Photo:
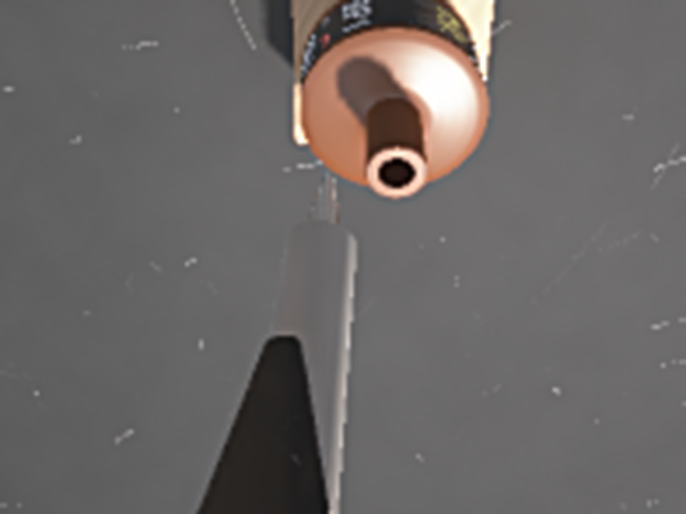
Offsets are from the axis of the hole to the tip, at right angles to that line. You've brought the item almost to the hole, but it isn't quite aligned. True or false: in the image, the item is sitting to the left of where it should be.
True
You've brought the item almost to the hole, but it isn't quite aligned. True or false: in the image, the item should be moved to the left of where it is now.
False
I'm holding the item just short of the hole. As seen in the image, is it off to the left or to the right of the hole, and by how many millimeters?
To the left, 14.7 mm
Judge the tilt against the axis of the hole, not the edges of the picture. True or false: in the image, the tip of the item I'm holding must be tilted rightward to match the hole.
False
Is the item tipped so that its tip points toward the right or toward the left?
Its tip points toward the right.
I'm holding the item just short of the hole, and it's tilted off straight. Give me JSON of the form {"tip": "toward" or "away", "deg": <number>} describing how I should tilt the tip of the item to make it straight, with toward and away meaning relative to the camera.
{"tip": "away", "deg": 2.2}
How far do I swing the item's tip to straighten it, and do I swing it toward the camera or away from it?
2.2°, away from the camera
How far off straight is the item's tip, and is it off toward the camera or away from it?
2.2°, toward the camera
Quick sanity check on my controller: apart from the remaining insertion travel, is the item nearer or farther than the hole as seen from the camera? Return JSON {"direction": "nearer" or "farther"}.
{"direction": "nearer"}
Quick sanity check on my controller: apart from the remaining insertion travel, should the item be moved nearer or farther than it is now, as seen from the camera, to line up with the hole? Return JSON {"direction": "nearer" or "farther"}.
{"direction": "farther"}
